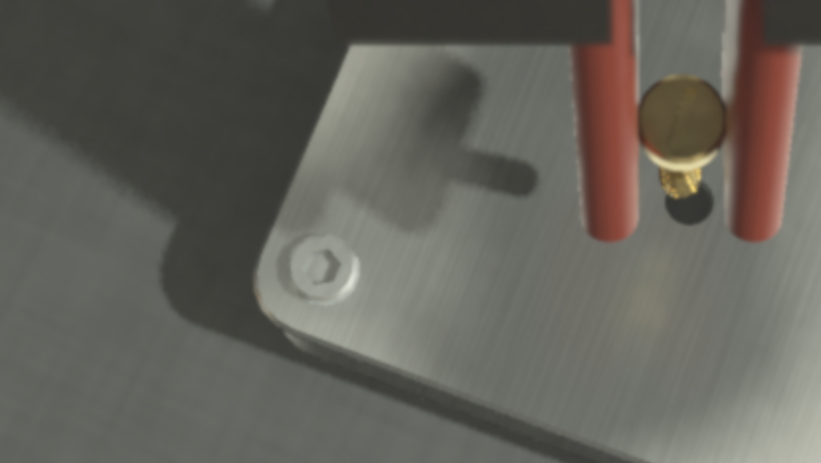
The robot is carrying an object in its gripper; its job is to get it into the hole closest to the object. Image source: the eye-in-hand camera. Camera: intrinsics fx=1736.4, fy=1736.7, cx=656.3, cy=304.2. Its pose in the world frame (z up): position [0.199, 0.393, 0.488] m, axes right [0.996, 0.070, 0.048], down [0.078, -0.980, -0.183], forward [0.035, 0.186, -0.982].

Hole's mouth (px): (689, 201)
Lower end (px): (679, 177)
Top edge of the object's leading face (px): (679, 157)
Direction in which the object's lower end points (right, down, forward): [0.01, 0.13, 0.99]
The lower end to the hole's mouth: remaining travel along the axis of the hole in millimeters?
Can't tell exactly when looking along the axis: roughly 9 to 24 mm. A side view would settle it.
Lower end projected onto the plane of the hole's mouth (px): (668, 225)
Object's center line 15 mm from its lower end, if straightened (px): (694, 117)
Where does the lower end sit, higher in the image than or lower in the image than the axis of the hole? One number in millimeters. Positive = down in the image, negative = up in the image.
2.0
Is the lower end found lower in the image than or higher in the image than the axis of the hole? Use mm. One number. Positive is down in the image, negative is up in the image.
2.0
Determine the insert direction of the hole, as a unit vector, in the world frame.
[0.00, 0.00, -1.00]
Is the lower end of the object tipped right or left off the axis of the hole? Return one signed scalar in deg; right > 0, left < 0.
3
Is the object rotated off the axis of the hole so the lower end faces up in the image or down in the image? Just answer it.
Up
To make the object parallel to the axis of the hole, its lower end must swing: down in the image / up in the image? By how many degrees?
Down, 3°
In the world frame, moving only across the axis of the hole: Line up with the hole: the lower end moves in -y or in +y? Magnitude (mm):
+y, 2.1 mm
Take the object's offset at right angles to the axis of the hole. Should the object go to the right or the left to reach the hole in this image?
The right
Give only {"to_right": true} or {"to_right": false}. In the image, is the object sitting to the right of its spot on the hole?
{"to_right": false}
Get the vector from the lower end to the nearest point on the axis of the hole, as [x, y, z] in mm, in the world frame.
[1.5, 2.1, 0.0]
